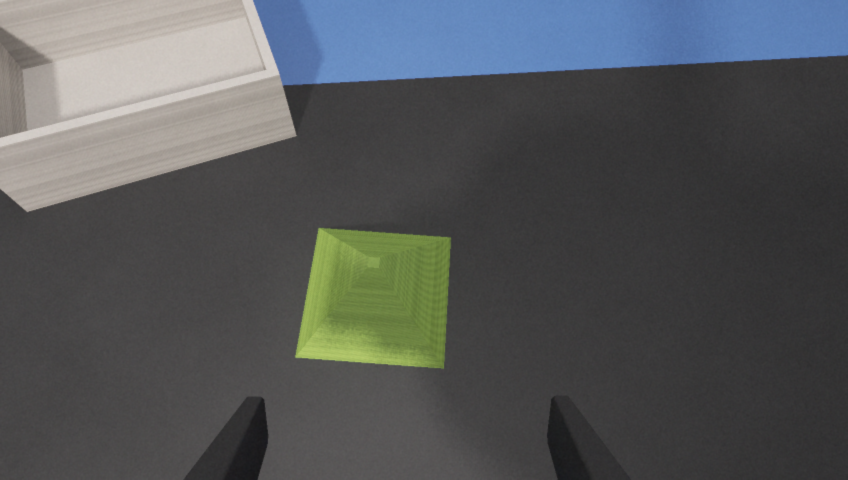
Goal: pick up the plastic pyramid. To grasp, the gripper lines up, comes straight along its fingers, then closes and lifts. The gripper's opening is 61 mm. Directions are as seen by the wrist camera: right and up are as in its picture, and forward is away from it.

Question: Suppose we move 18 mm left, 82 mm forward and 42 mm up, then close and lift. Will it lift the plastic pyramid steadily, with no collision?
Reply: No

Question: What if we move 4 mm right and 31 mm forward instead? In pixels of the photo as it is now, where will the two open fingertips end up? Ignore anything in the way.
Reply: (313, 381) and (538, 381)

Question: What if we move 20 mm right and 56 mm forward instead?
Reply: (378, 361) and (571, 361)

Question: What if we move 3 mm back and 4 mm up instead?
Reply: (262, 405) and (552, 405)

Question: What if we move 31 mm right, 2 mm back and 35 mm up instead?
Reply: (410, 254) and (694, 255)

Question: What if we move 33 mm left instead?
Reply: (111, 418) and (396, 417)

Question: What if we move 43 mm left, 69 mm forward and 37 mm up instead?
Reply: (197, 244) and (378, 245)

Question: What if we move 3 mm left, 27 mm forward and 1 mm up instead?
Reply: (284, 382) and (515, 382)
